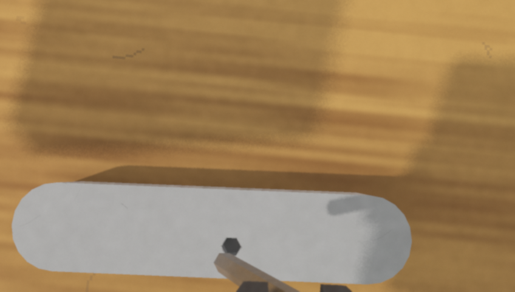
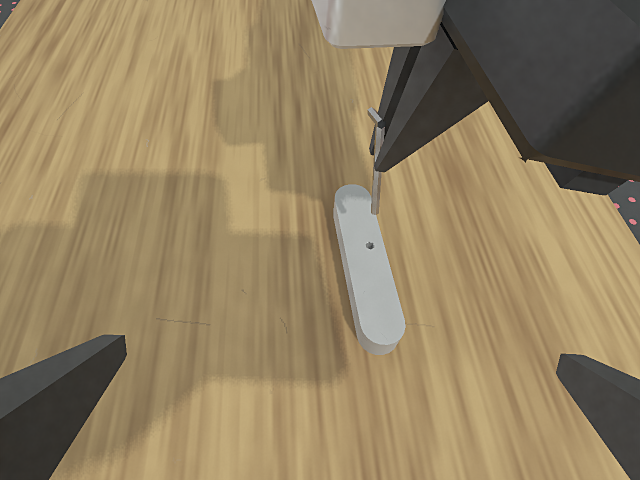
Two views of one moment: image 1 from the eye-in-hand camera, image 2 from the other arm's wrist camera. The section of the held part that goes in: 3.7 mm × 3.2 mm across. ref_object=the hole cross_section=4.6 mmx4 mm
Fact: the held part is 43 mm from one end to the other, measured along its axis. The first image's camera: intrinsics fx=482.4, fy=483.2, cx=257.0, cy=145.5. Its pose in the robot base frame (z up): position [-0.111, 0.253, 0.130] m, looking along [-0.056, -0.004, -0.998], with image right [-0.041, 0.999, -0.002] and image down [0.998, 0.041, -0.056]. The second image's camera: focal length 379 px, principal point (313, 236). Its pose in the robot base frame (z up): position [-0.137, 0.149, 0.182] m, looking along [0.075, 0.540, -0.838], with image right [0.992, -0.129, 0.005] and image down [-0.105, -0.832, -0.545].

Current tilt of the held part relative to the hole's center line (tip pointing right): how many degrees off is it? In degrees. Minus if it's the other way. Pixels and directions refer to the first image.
-22
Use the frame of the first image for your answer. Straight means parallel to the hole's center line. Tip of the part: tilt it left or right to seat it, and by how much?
Right by 22°
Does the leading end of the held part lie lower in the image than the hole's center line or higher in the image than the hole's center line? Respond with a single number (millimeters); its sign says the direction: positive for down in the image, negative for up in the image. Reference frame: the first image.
-1.5
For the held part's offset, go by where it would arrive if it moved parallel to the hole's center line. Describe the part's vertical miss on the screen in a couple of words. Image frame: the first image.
Too far up
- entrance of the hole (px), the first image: (231, 246)
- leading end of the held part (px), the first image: (223, 262)
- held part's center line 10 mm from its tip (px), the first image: (242, 274)
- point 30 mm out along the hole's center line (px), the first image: (221, 273)
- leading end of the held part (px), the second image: (374, 213)
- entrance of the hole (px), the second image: (370, 245)
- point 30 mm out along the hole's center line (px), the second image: (378, 210)
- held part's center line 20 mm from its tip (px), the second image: (377, 173)
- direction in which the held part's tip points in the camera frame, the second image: [0.04, 0.82, 0.58]
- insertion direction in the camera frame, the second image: [-0.01, 0.55, 0.84]
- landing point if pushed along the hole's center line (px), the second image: (367, 245)
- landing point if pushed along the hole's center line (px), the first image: (232, 240)
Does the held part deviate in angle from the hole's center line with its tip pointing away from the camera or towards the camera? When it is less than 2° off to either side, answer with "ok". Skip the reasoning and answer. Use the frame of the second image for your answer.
towards
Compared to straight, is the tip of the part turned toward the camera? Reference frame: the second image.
Yes
